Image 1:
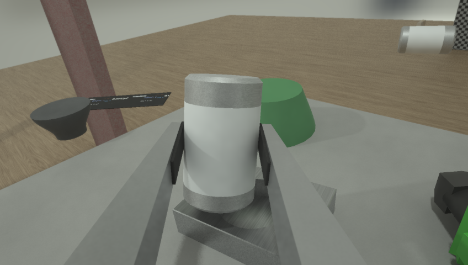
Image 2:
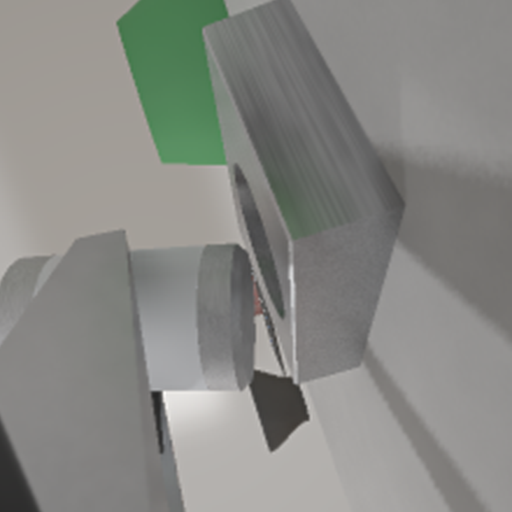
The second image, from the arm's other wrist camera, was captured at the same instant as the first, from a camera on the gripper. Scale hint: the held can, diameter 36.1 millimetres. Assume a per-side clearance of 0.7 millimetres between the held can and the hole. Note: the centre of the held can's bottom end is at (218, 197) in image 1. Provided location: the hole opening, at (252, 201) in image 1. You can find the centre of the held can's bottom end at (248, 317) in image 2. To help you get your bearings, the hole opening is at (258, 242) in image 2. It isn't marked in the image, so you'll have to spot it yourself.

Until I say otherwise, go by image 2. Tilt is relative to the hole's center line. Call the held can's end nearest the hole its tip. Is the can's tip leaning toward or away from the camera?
It's leaning toward the camera.

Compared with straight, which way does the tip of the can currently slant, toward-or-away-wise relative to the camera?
Toward the camera

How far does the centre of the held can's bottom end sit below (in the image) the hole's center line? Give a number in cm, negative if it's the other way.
1.6

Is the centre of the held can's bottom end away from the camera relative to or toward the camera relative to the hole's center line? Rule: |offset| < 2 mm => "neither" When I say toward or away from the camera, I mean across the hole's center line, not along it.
Away

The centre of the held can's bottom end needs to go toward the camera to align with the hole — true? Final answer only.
Yes
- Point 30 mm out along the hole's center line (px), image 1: (248, 154)
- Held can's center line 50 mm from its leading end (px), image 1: (223, 100)
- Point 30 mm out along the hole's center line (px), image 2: (135, 282)
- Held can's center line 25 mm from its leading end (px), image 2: (150, 319)
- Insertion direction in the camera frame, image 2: [0.95, -0.30, -0.14]
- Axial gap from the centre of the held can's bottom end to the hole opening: 0.7 cm
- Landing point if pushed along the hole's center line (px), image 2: (276, 308)
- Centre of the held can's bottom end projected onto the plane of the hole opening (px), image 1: (220, 207)
